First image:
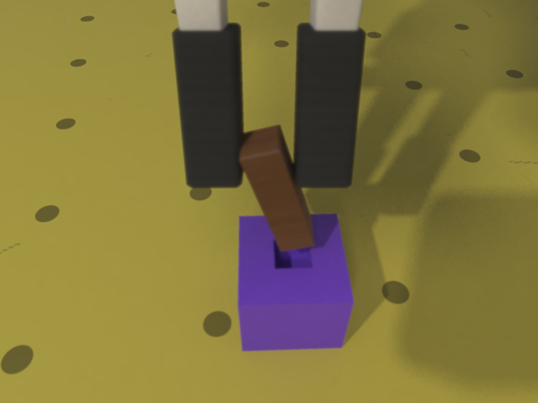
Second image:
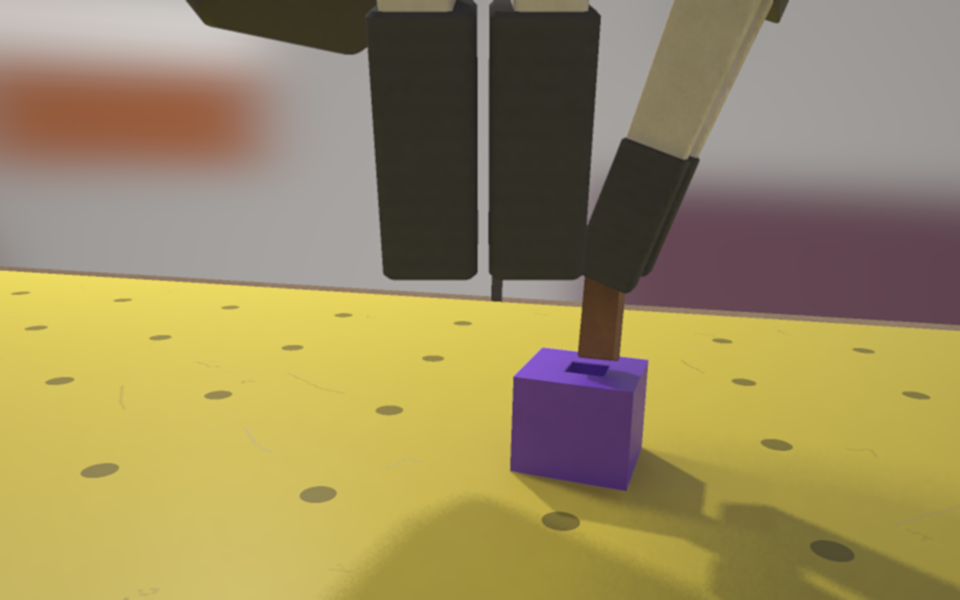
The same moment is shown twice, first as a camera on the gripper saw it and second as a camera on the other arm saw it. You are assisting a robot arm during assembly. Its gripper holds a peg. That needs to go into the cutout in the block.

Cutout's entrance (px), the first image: (292,252)
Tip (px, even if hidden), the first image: (297,236)
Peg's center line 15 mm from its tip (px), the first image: (279,192)
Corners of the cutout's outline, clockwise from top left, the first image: (273,238), (309,237), (312,267), (275,268)
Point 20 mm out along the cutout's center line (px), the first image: (296,189)
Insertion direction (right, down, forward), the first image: [0.00, 0.69, 0.72]
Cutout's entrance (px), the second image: (587,368)
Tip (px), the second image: (598,359)
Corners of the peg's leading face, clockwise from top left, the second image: (579,357), (586,358), (617,361), (611,361)
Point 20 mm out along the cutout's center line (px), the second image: (592,276)
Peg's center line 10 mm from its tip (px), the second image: (602,312)
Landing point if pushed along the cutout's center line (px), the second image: (597,371)
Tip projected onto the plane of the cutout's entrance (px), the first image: (296,243)

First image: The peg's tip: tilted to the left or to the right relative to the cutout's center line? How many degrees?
16 deg right

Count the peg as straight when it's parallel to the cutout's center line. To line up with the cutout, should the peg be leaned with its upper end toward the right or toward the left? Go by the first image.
Its upper end should be leaned toward the right.

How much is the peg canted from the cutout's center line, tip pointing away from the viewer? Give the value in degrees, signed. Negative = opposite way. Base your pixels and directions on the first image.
3

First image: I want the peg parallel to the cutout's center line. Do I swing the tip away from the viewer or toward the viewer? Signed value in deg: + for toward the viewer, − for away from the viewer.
3

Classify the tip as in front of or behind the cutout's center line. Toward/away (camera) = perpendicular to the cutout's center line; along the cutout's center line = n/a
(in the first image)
Behind

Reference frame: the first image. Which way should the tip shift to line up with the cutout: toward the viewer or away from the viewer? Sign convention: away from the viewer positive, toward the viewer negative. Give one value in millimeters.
-2.6

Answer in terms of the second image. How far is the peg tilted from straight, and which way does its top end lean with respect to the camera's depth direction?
16 degrees, top end away from the camera

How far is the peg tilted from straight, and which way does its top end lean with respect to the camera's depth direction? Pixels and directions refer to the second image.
16 degrees, top end away from the camera
